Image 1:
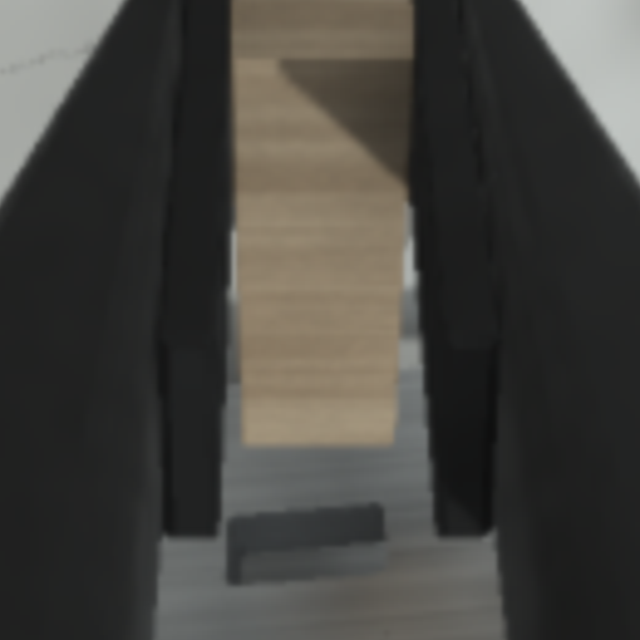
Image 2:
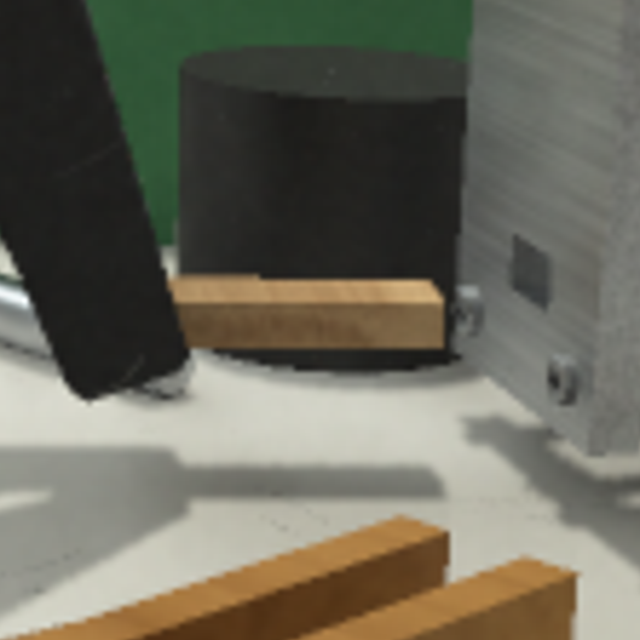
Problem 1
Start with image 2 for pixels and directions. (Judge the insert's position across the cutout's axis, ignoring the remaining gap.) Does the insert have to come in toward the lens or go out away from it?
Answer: in
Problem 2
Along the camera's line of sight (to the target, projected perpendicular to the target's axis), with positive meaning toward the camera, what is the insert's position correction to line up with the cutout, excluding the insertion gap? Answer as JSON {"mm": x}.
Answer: {"mm": 3.2}
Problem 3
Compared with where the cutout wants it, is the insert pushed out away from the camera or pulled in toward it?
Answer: Pushed out
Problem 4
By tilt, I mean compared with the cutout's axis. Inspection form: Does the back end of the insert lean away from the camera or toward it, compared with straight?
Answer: The back end leans 9° away from the camera.
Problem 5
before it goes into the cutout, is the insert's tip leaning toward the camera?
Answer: yes
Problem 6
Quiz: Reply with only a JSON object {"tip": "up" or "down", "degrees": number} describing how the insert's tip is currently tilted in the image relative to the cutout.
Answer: {"tip": "down", "degrees": 2}
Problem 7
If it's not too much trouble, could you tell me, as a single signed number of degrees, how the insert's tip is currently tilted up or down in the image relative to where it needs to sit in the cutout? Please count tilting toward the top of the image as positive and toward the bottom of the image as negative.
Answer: -2°
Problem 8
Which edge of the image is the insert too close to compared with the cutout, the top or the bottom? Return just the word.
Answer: bottom
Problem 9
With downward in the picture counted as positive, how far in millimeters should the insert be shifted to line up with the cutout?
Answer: -3.5 mm
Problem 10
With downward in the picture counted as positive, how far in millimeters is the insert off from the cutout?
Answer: +3.5 mm
